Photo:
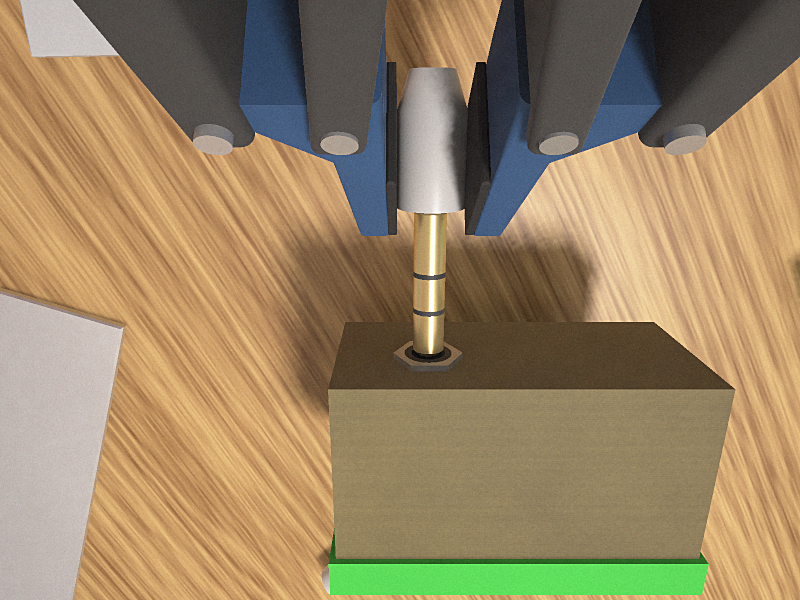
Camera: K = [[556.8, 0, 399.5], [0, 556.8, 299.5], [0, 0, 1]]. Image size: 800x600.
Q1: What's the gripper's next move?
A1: It's lined up and straight, so guide it straight in.

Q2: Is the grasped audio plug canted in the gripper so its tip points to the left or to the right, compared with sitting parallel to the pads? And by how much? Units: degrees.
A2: 0°
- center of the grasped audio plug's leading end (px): (428, 352)
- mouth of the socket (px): (428, 352)
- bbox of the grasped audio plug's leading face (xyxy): [417, 347, 438, 356]
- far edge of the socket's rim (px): (428, 346)
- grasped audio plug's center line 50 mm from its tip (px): (432, 95)
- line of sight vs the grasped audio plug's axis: 66°
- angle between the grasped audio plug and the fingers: 57°
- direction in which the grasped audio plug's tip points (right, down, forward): [0.00, 0.95, 0.32]
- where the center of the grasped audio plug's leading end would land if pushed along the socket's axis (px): (428, 352)
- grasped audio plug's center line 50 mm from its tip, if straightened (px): (432, 95)
